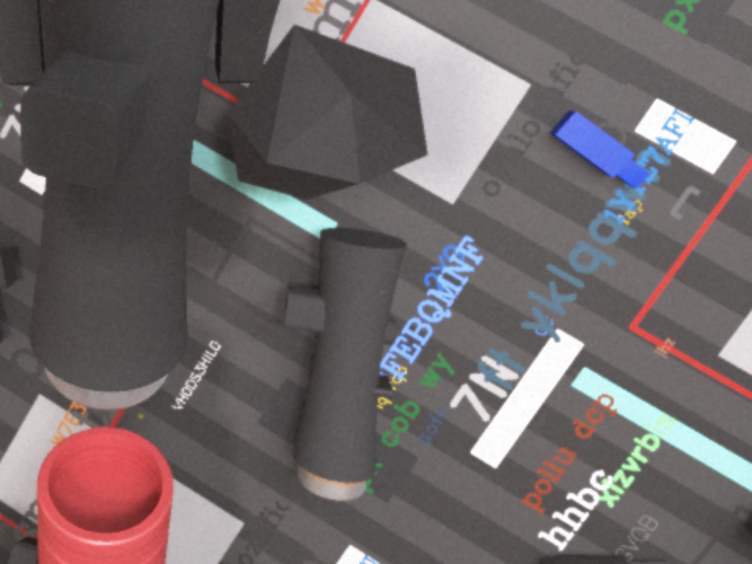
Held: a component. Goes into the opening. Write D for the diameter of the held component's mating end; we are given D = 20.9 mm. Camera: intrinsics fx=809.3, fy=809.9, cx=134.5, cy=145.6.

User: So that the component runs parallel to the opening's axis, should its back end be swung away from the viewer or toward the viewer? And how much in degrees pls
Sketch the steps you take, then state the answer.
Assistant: If it were straight, the component would be seen about 45° from end-on
It's seen about 43° from end-on
Its back end leans 45 - 43 = 2° toward the viewer, so its tip points away from the viewer
=> Away, 2°
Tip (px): (106, 361)
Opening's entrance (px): (105, 480)
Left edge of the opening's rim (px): (48, 478)
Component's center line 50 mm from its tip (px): (122, 97)
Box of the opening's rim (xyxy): [47, 434, 162, 533]
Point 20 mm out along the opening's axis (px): (109, 404)
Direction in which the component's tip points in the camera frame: [-0.06, 0.85, 0.53]
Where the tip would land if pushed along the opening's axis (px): (101, 480)
